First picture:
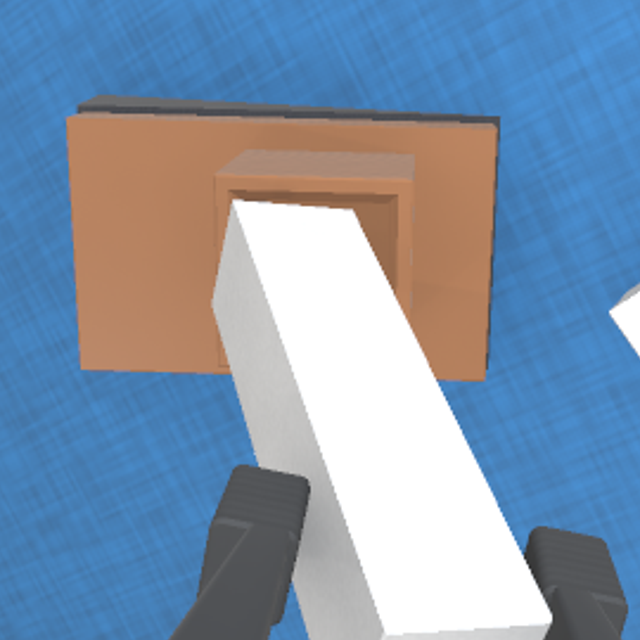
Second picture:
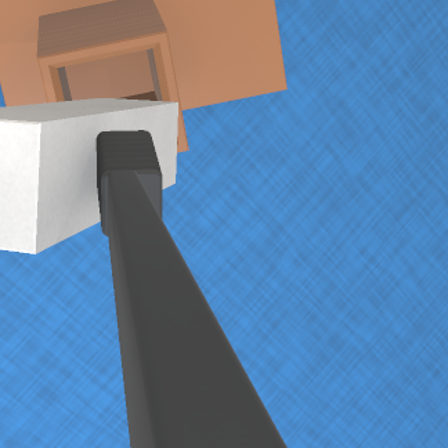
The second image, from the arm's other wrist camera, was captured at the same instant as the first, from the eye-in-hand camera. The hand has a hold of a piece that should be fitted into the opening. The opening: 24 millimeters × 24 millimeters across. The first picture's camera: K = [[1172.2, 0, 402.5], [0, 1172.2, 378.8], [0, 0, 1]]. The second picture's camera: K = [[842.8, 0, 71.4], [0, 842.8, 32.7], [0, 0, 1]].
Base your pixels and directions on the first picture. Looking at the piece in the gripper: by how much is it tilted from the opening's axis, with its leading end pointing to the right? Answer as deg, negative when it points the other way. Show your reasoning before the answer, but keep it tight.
Leading end at (280, 256)
50 mm back along its center line: (366, 477)
If it were straight, that would be at (231, 341)
The difference has a component of 125.6 px to the right
At about 8.36 px/mm, that's 125.6 / 8.36 = 15.0 mm
Its back end leans asin(15.0 / 50) = 17° that way, so its leading end points to the left
Answer: -17
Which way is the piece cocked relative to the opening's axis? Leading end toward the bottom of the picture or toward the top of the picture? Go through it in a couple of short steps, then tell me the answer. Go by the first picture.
Leading end at (280, 256)
50 mm back along its center line: (366, 477)
If it were straight, that would be at (231, 341)
The difference has a component of 152.7 px toward the bottom of the picture
At about 7.93 px/mm, that's 152.7 / 7.93 = 19.3 mm
Its back end leans asin(19.3 / 50) = 23° that way, so its leading end points toward the top of the picture
Answer: up
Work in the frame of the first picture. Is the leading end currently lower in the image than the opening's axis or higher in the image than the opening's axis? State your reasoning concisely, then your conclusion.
Leading end at (280, 256), opening at (313, 275)
Gap along the axis ≈ 11.1 mm
Pushed straight in, it lands at (288, 243)
Its miss has a component of 32.4 px toward the top of the picture
Scale that way ≈ 5.98 px/mm
Offset = 32.4 / 5.98 = 5.4 mm
Answer: higher
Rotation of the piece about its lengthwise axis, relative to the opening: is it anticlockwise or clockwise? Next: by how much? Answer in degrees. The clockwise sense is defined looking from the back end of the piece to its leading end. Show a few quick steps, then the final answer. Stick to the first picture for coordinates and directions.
Across its leading end, its midline runs from (221, 252) to (338, 260)
Matched to the opening, that would run from (220, 262) to (339, 250)
So it's rolled about 11° clockwise
Answer: clockwise, 11 degrees
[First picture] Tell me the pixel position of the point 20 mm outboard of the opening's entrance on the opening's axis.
(301, 303)
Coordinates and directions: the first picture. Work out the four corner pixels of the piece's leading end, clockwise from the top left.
(232, 198), (352, 208), (325, 308), (211, 303)
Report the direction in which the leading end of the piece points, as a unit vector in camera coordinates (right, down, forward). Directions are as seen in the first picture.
[-0.29, -0.63, 0.72]
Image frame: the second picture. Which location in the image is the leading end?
(138, 139)
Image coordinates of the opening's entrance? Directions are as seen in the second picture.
(114, 105)
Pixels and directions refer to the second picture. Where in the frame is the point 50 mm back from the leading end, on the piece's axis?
(59, 160)
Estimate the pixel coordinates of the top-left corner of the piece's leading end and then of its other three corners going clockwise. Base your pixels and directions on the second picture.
(102, 97), (178, 102), (175, 183), (99, 175)
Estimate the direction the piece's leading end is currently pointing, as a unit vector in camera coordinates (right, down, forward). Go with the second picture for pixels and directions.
[0.36, 0.04, 0.93]
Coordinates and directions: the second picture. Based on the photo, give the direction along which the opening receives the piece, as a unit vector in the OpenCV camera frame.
[-0.02, -0.29, 0.96]
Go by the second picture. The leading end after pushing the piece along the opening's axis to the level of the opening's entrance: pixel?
(134, 121)
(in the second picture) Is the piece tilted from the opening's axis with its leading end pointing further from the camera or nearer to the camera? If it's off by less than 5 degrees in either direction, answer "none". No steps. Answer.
further
